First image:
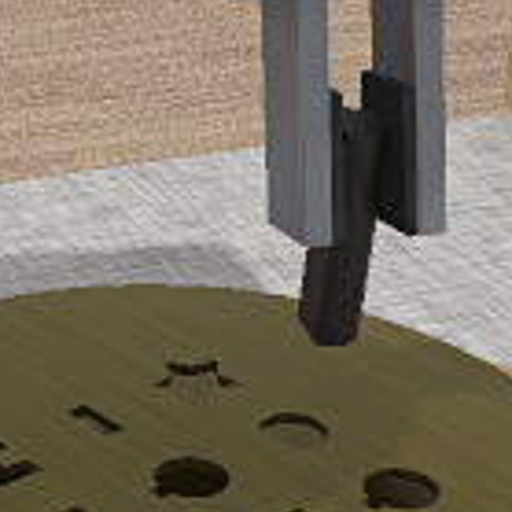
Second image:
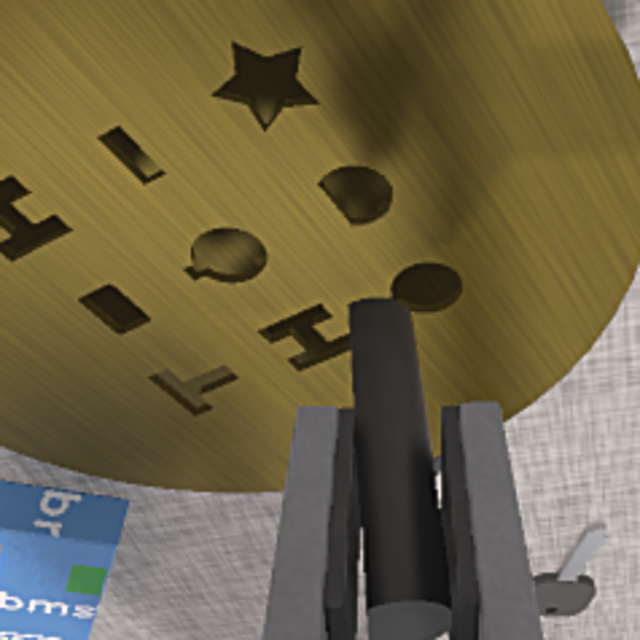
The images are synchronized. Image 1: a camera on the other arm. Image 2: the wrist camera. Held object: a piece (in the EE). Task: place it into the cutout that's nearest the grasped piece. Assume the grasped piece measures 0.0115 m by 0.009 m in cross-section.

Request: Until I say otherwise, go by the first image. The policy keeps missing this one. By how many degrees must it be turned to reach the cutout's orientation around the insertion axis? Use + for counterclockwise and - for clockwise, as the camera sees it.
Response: 29°

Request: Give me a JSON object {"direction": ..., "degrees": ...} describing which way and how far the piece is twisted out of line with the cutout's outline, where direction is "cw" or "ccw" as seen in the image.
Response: {"direction": "cw", "degrees": 29}

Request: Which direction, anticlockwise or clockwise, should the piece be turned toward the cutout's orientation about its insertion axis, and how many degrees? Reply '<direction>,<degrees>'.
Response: anticlockwise,29

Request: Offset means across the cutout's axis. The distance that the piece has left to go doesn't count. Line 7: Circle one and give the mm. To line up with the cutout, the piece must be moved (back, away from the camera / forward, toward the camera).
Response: Back, away from the camera, 3.9 mm

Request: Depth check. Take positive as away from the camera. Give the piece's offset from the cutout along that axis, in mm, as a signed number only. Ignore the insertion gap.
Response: -3.9

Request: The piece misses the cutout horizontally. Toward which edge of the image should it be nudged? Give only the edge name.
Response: left

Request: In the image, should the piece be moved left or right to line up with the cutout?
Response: Left

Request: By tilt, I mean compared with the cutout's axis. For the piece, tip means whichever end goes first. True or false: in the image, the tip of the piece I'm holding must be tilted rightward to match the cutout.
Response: True
